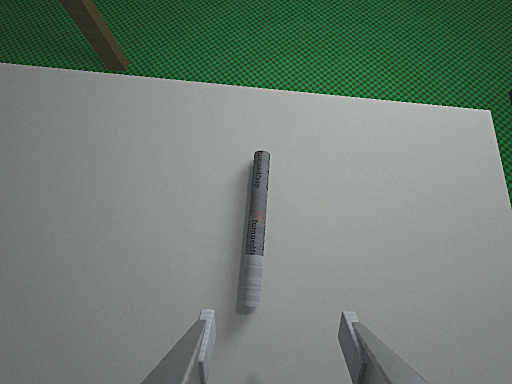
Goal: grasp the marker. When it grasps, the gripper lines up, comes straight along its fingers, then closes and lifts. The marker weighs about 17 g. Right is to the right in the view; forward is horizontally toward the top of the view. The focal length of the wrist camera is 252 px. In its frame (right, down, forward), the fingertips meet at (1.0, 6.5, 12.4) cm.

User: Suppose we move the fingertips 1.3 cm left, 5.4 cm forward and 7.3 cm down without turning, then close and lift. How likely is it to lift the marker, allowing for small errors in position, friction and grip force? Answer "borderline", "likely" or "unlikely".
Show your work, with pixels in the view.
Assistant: Open fingertips: (216, 236) and (289, 237)
Their height above the table: 2.4 cm
Way in: clear.
Between the pads: nothing. They close 0.4 cm short of it.
Answer: unlikely
